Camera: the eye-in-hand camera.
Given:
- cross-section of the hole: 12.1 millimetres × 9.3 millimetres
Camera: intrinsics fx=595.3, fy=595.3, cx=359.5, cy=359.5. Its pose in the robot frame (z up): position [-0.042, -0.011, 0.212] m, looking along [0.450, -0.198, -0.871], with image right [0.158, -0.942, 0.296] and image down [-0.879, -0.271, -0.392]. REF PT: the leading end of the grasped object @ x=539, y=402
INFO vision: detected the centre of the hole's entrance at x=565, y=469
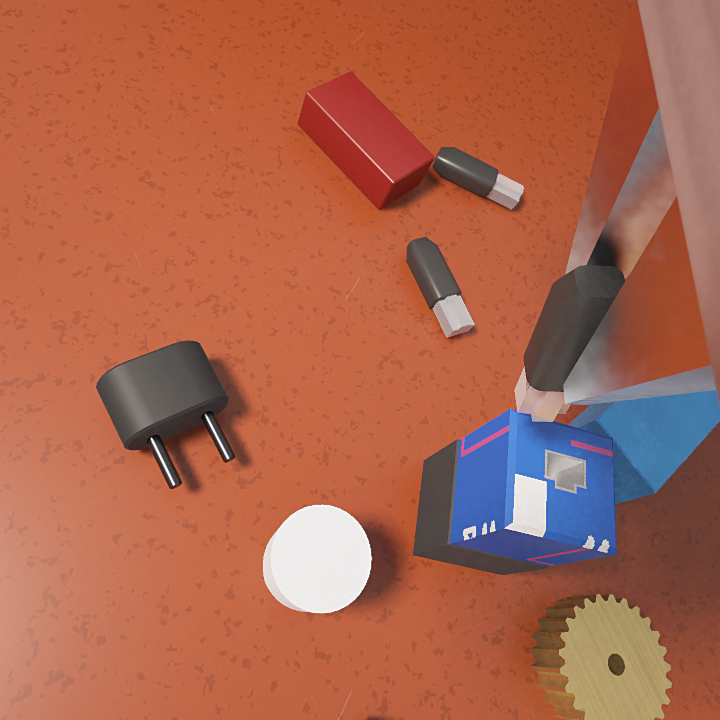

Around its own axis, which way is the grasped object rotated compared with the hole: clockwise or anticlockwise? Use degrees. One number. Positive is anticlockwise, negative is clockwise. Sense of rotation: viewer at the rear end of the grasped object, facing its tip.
7
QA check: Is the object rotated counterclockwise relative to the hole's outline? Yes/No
Yes
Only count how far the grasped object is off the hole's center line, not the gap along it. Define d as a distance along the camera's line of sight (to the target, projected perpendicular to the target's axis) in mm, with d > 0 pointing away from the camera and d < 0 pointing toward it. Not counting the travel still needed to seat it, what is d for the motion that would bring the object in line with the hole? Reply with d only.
16.5
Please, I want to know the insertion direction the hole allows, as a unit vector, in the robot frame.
[0.00, 0.00, -1.00]
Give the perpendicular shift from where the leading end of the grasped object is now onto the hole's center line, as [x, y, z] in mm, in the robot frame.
[-5.5, -24.2, 0.0]
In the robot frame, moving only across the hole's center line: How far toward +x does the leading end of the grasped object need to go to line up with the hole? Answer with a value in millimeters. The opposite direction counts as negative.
-5.5
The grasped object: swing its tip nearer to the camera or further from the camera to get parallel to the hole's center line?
Nearer
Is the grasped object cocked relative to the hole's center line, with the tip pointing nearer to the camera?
No
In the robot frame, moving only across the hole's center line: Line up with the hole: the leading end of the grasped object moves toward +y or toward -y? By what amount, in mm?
-y, 24.2 mm
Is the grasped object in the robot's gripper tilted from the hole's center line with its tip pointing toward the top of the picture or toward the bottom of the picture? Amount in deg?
Down, 16°
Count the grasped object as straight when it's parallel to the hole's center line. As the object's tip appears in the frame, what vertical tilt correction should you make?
Tip tilted up
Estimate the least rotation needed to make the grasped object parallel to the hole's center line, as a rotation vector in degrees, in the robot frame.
[19, -6, 0]
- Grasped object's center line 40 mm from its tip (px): x=590, y=301
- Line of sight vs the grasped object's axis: 33°
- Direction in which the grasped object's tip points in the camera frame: [0.01, 0.55, 0.84]
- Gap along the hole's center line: 24.4 mm
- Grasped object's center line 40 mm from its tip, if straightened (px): x=656, y=333
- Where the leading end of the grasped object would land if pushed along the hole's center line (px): x=491, y=430
